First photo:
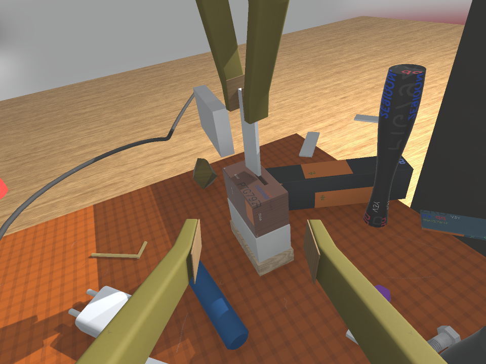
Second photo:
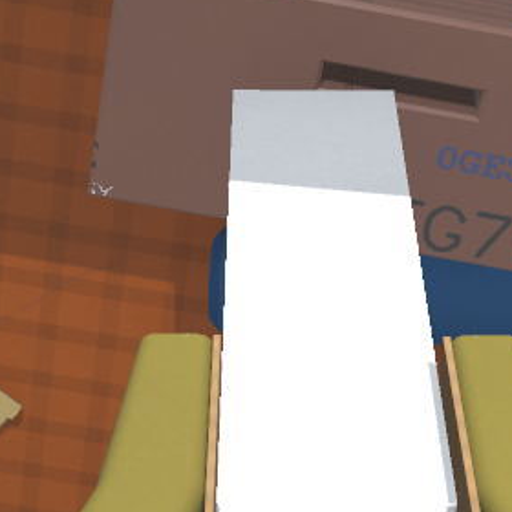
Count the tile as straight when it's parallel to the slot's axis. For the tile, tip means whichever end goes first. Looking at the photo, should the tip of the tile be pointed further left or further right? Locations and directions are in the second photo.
It should be pointed further right.

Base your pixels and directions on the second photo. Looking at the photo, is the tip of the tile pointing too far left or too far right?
It's pointing too far left.

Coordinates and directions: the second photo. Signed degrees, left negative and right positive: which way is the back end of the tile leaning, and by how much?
+4°

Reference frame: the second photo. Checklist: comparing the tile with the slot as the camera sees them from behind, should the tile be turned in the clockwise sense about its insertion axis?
Yes

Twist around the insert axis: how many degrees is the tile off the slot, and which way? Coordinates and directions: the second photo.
9°, counterclockwise

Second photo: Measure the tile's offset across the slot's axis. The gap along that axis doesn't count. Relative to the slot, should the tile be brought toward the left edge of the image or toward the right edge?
It should be brought toward the right edge.

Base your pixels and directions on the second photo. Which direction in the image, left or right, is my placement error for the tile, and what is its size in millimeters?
Left, 9.8 mm
